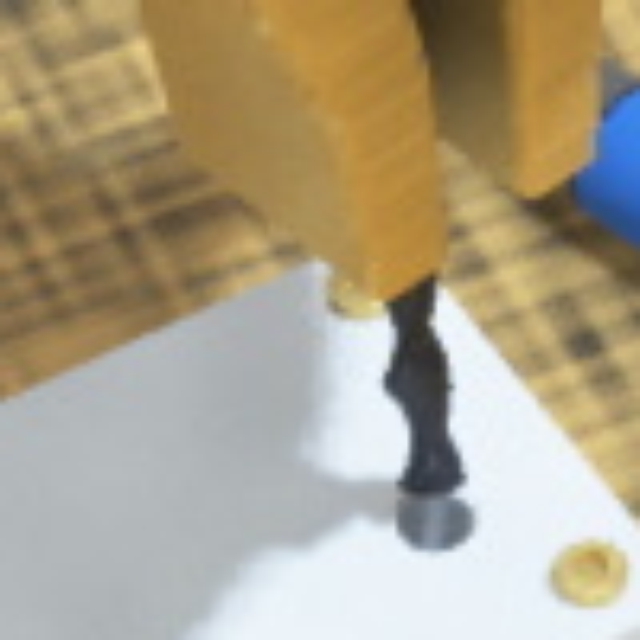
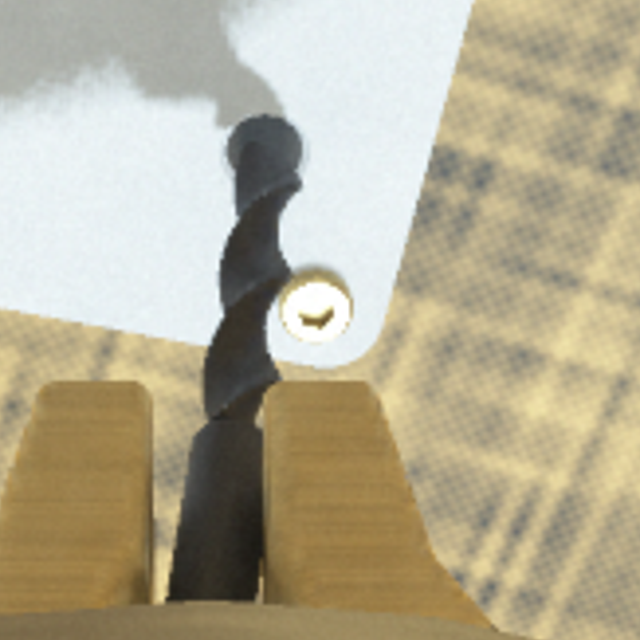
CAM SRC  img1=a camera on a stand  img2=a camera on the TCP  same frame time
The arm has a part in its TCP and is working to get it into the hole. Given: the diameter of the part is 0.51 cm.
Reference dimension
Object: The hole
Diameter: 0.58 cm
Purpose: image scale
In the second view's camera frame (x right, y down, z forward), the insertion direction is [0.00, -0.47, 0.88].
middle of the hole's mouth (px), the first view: [435, 517]
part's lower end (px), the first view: [431, 483]
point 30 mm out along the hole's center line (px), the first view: [406, 237]
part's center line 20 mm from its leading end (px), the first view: [407, 322]
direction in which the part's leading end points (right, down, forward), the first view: [0.01, 0.60, 0.80]
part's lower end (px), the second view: [271, 164]
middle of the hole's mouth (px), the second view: [264, 152]
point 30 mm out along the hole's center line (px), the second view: [274, 345]
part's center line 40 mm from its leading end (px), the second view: [227, 485]
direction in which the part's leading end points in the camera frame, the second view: [0.09, -0.53, 0.84]
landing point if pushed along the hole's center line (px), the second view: [270, 147]
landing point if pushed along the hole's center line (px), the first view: [434, 511]
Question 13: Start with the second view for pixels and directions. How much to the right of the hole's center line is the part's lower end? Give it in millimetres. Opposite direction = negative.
0.4
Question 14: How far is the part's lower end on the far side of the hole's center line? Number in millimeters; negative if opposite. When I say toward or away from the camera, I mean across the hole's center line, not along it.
-0.4
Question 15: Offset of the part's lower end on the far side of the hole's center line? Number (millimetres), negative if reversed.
-0.4
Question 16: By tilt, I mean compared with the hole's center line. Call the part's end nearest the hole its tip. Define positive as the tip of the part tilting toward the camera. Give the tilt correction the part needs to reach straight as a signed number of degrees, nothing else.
-4
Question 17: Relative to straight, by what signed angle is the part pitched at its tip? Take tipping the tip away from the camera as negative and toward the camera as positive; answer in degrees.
+4°
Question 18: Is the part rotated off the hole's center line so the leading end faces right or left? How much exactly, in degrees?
right, 5°
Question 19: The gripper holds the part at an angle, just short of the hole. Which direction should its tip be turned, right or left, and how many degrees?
Left, 5 degrees
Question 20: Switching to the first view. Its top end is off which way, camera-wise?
Toward the camera.
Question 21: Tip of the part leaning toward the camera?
No
